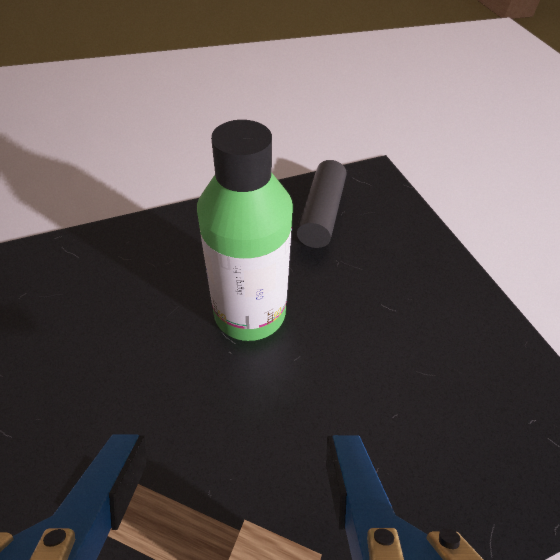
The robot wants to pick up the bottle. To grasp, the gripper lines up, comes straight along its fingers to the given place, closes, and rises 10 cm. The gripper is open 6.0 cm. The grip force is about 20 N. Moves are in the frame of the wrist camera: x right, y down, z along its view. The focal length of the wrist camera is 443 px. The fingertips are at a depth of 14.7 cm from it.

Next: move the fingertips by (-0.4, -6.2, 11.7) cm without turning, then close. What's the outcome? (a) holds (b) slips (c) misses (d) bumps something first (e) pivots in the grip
a

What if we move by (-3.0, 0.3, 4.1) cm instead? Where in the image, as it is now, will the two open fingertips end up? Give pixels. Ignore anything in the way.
(103, 421) and (245, 421)
